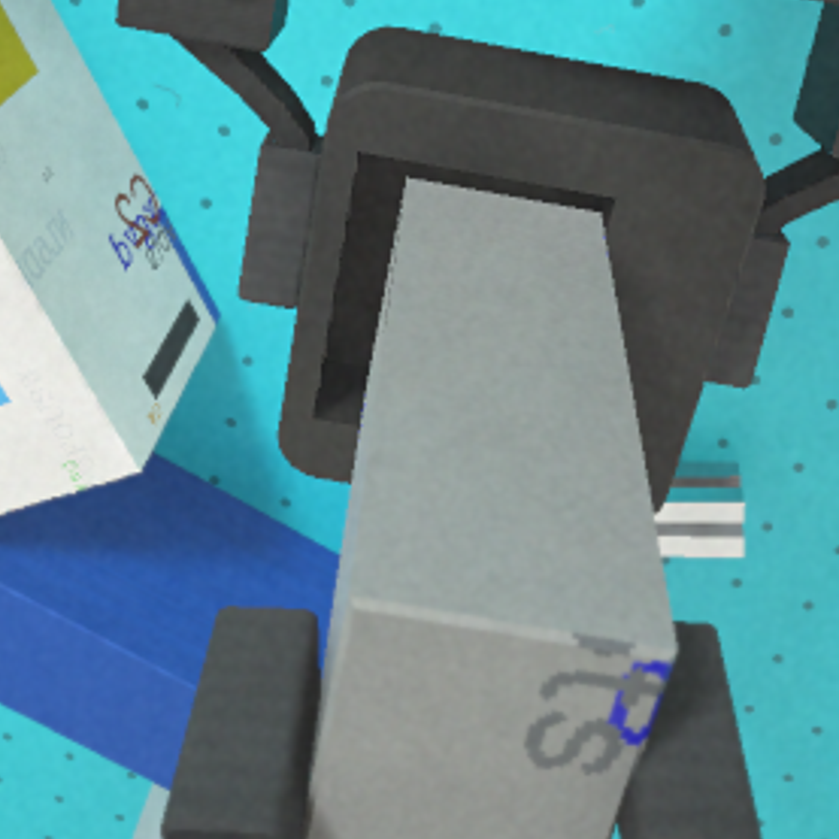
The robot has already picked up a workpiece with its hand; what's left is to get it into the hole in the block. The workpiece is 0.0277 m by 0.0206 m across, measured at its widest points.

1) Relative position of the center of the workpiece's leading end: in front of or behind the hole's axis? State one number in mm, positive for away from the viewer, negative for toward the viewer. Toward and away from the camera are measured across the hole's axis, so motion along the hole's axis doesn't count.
-4.6

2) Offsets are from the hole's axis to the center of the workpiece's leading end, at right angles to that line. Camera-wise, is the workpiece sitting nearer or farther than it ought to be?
nearer
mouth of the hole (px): [456, 313]

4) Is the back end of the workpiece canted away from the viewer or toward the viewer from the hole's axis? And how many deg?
toward, 0.6 deg

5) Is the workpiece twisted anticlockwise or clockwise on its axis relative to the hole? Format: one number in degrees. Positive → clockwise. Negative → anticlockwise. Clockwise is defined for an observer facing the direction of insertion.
0.0
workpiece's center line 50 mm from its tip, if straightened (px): [473, 645]
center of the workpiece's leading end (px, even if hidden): [478, 306]

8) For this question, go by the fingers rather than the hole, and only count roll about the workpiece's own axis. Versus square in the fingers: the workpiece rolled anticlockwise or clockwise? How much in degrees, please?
clockwise, 9.9 deg
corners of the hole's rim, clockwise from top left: [357, 151], [615, 198], [545, 458], [312, 418]
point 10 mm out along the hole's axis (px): [454, 361]

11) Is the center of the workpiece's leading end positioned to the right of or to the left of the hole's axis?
right

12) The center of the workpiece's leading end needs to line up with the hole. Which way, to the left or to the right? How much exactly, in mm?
left, 2.4 mm
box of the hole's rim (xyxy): [312, 151, 615, 458]
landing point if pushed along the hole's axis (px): [478, 278]
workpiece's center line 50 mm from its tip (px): [473, 639]
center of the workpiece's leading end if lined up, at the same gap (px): [455, 342]
